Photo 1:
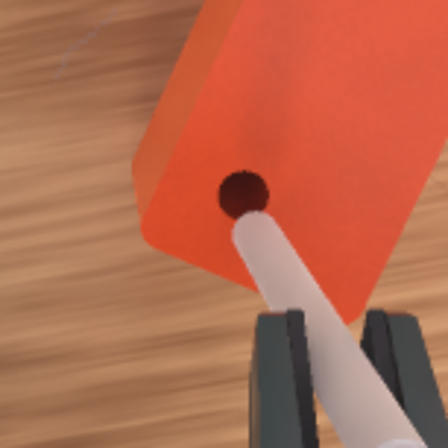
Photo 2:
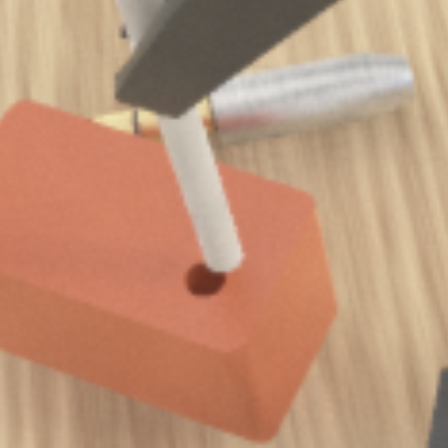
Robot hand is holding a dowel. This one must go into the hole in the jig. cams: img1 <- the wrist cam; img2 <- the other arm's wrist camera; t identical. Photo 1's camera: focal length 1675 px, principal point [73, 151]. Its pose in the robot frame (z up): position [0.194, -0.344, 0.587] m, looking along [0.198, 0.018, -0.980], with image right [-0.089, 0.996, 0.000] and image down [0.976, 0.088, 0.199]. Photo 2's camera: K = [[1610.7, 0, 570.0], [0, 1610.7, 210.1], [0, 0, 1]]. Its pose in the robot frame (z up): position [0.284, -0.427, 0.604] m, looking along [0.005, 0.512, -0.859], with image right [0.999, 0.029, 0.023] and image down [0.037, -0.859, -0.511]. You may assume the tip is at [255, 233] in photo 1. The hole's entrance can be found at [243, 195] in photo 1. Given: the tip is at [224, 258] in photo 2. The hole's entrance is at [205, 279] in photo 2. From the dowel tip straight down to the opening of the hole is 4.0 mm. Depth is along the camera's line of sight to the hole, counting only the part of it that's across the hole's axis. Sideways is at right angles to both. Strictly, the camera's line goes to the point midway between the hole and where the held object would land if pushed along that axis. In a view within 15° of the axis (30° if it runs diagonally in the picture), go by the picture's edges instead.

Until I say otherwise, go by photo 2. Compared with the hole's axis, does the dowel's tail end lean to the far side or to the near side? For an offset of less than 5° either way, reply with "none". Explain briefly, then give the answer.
If it were straight, the dowel would be seen about 31° from end-on
It's seen about 33° from end-on
Its tail end leans 33 - 31 = 2° to the far side, so its tip points to the near side
=> none

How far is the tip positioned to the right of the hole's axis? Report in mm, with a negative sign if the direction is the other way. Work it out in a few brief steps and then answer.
Tip at [224, 258], hole at [205, 279]
Gap along the axis ≈ 4.0 mm
Pushed straight in, it lands at [229, 272]
Its miss has a component of 25.0 px right
Scale that way ≈ 7.31 px/mm
Offset = 25.0 / 7.31 = 3.4 mm
=> 3.4
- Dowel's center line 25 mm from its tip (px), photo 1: [293, 295]
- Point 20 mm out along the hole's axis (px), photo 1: [263, 240]
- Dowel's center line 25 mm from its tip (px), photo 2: [190, 154]
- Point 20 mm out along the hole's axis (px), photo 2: [178, 205]
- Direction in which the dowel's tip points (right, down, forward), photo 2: [-0.01, 0.54, 0.84]
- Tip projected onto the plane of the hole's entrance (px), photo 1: [251, 224]
